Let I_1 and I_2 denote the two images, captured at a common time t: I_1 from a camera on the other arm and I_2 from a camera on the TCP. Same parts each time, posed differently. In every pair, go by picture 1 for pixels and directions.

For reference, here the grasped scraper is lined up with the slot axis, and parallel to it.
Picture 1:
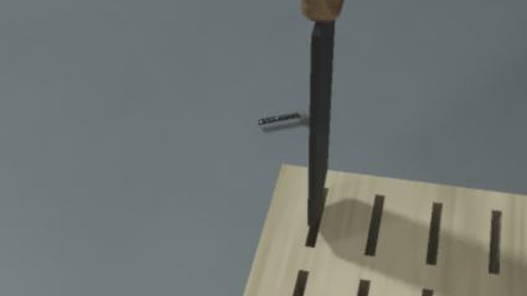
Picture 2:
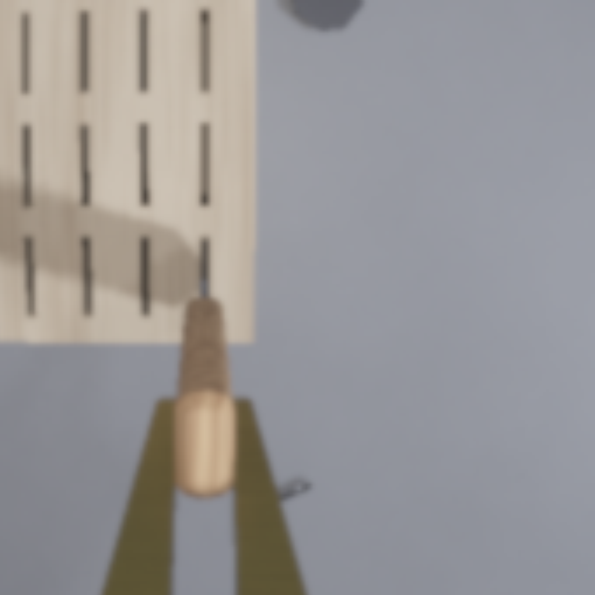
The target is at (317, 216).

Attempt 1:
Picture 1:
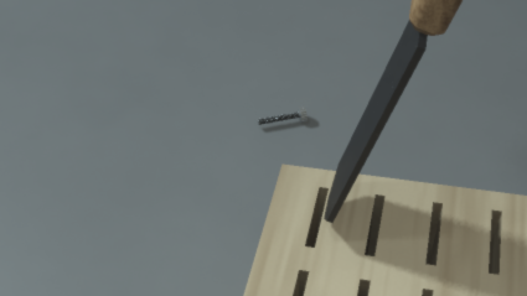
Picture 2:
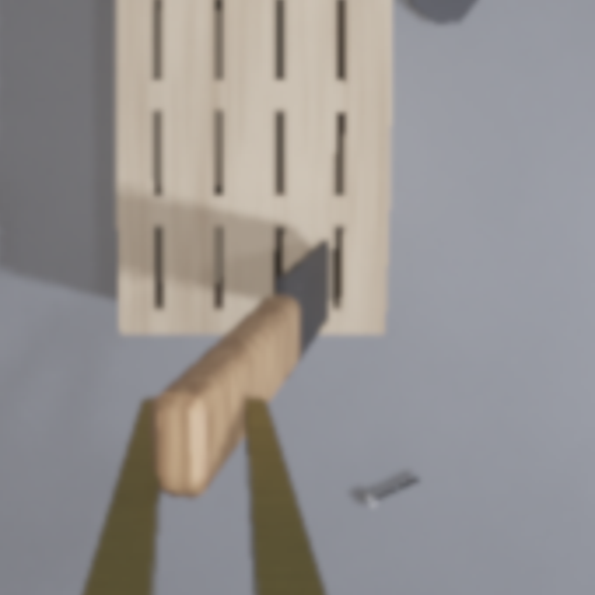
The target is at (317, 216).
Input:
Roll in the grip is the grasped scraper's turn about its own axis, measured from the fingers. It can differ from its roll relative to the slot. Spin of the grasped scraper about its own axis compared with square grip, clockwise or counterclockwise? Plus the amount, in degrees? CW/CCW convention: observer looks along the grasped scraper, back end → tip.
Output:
1.0° counterclockwise

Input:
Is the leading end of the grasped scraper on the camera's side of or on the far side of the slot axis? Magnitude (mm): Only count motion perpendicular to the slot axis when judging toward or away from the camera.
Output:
1.6 mm to the far side

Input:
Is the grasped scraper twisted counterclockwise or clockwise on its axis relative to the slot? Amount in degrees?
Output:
0.9° counterclockwise

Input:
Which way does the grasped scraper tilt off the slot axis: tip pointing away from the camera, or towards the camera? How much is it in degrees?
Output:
1.6° away
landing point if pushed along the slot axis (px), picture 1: (327, 213)

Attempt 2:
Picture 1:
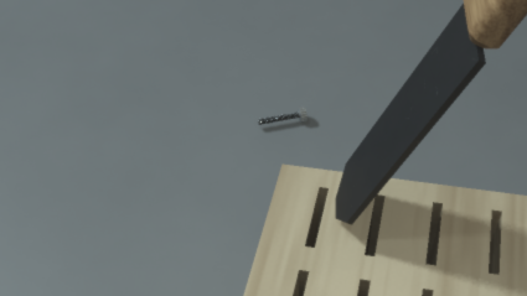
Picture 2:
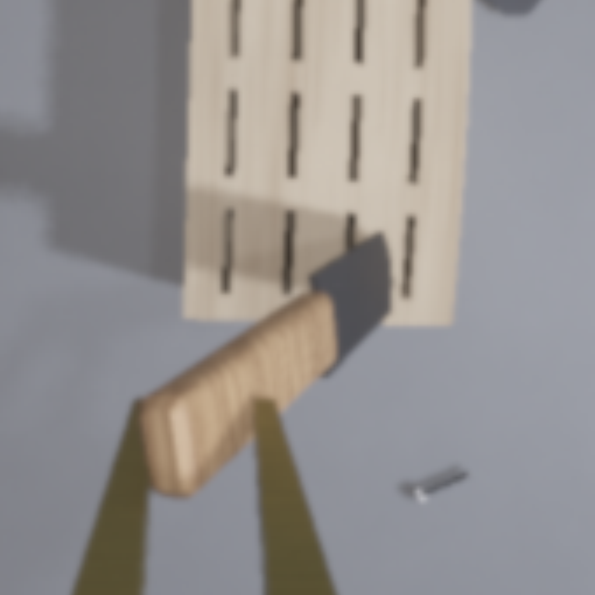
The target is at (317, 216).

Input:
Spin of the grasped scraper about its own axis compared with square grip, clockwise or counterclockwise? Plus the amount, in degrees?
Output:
8.2° counterclockwise

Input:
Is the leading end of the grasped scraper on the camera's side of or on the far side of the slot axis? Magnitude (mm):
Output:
2.3 mm to the far side

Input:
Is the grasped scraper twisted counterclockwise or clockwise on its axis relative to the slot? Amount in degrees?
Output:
9.5° counterclockwise

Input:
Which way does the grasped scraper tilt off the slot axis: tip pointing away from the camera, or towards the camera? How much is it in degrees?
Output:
0.5° away
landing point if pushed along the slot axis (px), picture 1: (336, 212)
